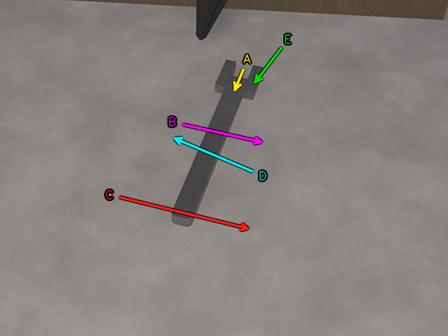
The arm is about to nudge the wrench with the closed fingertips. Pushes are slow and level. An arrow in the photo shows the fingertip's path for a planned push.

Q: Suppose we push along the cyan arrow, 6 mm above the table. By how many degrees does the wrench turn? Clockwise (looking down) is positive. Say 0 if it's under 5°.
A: 26
